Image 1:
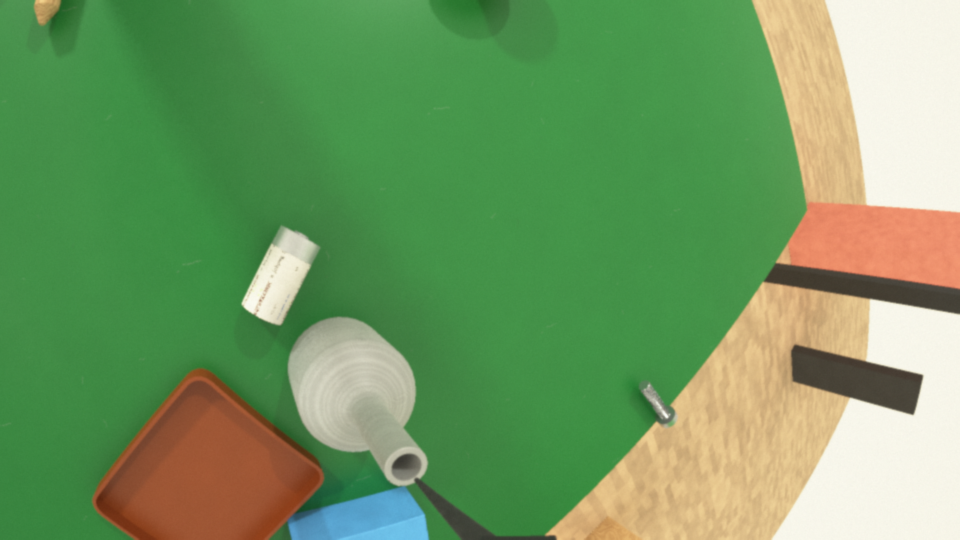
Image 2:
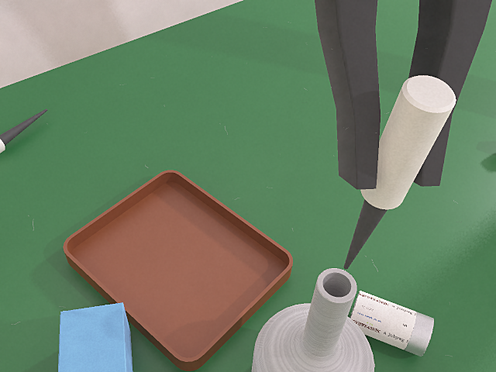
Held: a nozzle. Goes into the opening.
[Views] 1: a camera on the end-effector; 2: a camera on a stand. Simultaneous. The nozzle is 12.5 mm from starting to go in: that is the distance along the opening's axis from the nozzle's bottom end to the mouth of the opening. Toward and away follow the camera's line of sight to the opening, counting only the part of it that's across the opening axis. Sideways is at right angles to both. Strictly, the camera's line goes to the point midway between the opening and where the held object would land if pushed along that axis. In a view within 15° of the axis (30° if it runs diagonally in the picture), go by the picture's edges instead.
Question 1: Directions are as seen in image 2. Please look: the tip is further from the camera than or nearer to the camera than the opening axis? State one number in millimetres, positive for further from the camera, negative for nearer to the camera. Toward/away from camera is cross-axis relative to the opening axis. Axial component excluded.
1.6

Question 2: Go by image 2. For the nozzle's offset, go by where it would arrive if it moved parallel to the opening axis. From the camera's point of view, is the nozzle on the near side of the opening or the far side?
The far side.

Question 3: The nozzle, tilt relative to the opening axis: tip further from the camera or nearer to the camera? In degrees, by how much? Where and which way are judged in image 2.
3° further

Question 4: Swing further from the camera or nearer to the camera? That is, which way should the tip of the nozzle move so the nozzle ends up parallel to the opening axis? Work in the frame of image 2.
nearer

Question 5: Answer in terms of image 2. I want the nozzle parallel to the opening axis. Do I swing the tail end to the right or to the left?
left

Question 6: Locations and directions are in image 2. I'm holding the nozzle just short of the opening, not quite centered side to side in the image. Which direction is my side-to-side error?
Rightward.

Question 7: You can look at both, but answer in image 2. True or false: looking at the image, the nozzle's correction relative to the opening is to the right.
False
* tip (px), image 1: (416,479)
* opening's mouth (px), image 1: (406,467)
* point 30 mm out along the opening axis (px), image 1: (437,509)
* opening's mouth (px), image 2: (336,284)
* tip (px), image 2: (345,267)
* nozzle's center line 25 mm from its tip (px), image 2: (360,236)
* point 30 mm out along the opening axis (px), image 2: (349,245)
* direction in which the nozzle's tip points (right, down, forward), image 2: [-0.09, 0.61, 0.79]
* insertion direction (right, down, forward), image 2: [-0.04, 0.67, 0.74]
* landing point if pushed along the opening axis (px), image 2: (340,282)
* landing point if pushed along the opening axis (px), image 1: (404,463)

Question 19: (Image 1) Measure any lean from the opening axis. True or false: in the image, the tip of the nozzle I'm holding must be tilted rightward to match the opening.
True

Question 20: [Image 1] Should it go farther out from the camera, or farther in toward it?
Farther out from the camera, 2.1 mm.

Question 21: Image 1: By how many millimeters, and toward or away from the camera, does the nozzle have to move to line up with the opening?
2.1 mm away from the camera.
